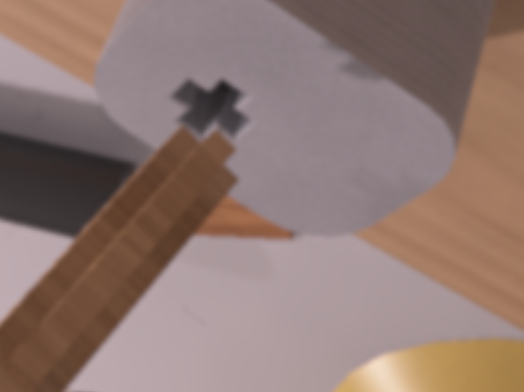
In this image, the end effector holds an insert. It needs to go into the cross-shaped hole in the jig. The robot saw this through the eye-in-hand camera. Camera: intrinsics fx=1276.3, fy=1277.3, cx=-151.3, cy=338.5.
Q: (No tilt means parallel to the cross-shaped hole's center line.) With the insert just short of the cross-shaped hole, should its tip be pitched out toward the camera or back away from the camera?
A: Out toward the camera
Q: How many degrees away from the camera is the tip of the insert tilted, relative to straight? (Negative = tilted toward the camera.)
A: 10°
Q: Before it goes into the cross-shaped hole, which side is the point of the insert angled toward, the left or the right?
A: It's angled toward the right.
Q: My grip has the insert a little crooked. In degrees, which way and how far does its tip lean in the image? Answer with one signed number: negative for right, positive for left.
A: -13°
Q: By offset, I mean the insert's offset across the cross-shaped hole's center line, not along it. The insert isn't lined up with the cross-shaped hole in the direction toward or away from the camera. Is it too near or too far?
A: Too near
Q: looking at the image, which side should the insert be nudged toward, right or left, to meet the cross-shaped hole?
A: left
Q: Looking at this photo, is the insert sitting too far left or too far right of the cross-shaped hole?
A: It's sitting too far right.
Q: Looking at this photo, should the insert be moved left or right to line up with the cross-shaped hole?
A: It should be moved left.
